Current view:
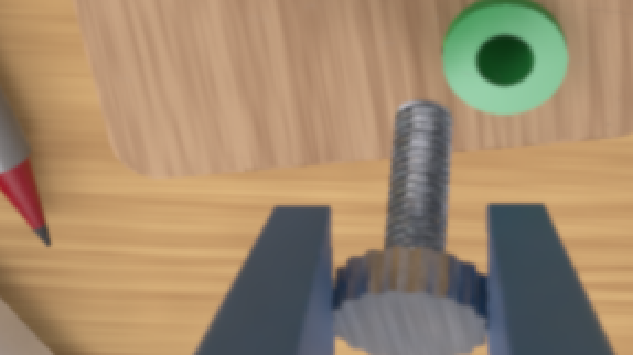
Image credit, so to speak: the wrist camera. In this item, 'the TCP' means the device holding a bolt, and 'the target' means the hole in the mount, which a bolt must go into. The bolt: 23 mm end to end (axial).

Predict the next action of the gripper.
Tilt the bolt's tail end 2.3° right and 25.3° toward the camera, pivoting on its tip. Move the bolt 0.0083 m right. Then push it straight in.
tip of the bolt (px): x=424, y=115
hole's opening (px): x=504, y=60
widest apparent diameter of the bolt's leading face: 59 px
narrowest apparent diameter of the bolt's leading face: 33 px
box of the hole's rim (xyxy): [475, 34, 534, 86]
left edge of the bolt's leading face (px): x=394, y=114
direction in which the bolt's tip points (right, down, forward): [0.07, -0.79, 0.61]
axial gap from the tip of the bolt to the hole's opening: 0.0112 m
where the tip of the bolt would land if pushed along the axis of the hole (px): x=426, y=61
